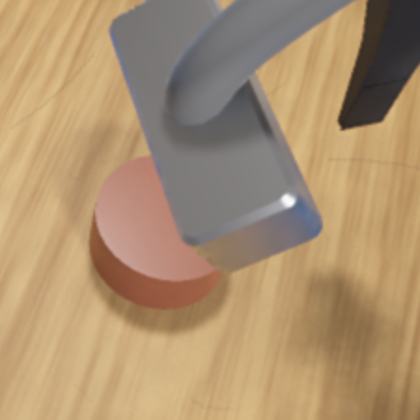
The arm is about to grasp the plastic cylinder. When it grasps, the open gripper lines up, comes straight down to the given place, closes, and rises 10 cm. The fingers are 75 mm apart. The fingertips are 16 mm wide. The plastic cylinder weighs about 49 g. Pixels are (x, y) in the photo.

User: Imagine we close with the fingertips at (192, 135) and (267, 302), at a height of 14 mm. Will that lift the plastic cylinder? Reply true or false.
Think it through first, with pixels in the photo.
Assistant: Way in: clear.
The fingers overlap it by 10 mm from their tips.
They meet a corner or a slope.
That's too steep for friction to hold.
Answer: false
